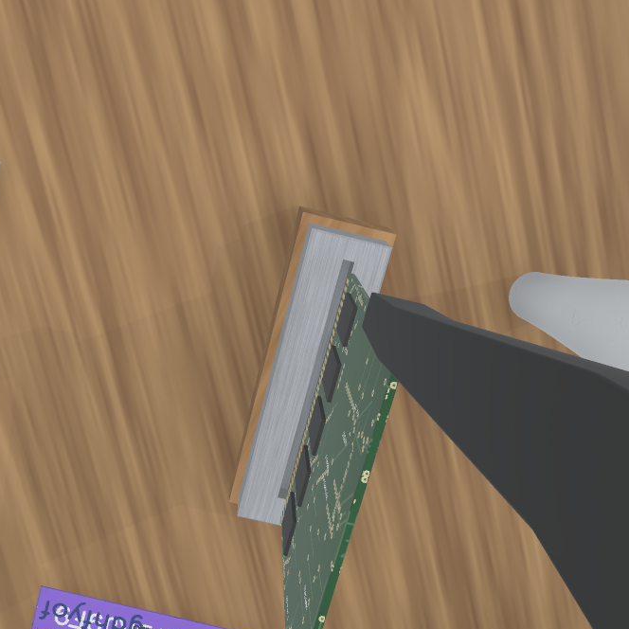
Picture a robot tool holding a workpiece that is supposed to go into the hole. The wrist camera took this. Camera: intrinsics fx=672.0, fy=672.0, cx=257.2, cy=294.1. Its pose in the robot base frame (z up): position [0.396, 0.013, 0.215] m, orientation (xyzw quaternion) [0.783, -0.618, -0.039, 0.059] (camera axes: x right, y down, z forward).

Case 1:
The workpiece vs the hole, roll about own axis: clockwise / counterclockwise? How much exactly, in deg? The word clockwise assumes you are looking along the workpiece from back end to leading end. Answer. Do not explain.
0 degrees

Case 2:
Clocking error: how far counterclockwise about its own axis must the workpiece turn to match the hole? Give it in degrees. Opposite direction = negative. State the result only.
0

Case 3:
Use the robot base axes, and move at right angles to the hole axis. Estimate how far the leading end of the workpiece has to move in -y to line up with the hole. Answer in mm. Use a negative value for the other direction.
+0.2

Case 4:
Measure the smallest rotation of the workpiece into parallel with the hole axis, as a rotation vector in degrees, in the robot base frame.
[0, 0, 0]

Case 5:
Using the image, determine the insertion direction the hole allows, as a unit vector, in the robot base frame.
[0.10, 0.00, -1.00]
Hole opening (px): [314, 385]
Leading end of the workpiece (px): [316, 401]
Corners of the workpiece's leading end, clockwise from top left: [347, 278], [353, 279], [287, 513], [282, 512]
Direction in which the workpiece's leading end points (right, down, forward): [0.01, -0.24, 0.97]
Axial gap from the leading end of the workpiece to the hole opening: 10.8 mm
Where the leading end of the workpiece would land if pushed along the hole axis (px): [313, 386]
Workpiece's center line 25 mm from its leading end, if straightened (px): [323, 442]
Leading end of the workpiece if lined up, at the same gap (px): [317, 399]
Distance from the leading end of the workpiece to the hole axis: 0.5 mm
